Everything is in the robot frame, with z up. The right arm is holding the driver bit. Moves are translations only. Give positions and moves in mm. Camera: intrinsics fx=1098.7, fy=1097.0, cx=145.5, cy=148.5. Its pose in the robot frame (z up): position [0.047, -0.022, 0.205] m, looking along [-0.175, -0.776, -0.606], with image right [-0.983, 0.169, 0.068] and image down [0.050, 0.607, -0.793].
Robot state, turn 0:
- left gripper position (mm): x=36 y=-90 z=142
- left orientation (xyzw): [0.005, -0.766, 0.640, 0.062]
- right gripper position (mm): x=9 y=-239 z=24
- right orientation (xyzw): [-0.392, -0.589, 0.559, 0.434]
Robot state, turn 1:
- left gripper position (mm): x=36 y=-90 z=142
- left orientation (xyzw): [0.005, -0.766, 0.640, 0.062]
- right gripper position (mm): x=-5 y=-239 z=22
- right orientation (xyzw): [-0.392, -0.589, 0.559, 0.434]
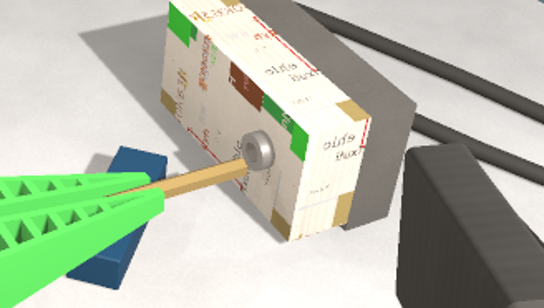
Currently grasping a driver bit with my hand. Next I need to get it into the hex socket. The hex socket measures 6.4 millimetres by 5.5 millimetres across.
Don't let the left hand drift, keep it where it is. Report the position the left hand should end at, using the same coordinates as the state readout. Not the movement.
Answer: x=36 y=-90 z=142
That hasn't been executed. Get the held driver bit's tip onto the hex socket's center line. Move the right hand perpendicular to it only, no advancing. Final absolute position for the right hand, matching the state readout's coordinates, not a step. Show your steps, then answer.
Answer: Now at x=-5 y=-239 z=22
Move by x=1 y=-2 z=2
x: -5 + 1 = -4
y: -239 - 2 = -241
z: 22 + 2 = 24
=> x=-4 y=-241 z=24
